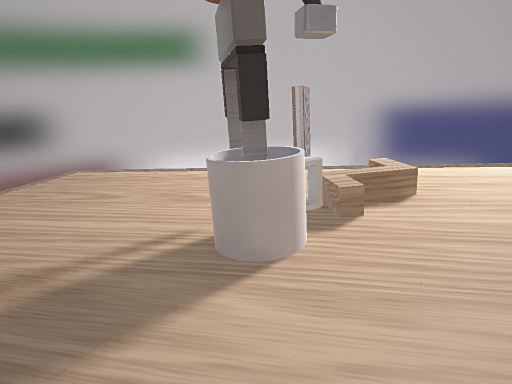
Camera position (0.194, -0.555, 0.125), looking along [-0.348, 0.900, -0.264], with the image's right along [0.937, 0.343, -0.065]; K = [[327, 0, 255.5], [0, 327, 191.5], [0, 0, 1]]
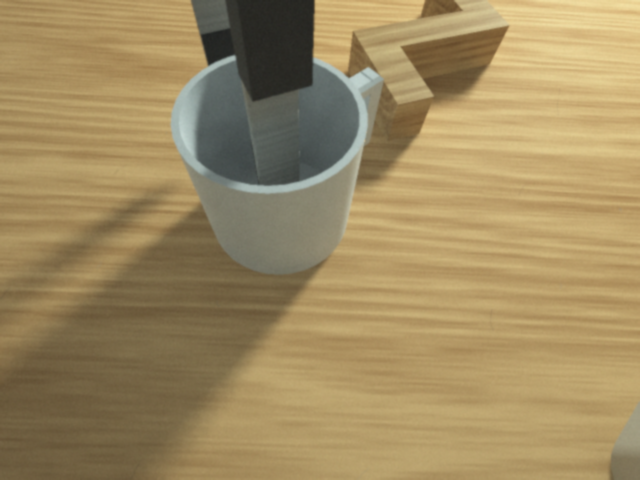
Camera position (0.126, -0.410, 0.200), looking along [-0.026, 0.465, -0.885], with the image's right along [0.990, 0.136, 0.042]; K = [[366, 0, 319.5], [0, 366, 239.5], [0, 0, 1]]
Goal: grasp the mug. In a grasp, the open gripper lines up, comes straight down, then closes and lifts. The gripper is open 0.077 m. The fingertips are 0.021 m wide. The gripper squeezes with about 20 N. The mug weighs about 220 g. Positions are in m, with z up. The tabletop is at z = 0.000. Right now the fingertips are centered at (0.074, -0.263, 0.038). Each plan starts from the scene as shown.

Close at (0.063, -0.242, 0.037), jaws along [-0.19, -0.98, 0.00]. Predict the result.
A finger hits the mug on the way in.

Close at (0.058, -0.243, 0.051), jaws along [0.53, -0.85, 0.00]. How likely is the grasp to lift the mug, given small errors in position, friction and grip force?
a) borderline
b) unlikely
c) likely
c

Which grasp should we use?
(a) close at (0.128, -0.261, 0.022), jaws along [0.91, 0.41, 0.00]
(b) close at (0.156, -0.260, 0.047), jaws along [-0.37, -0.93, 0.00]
(a)
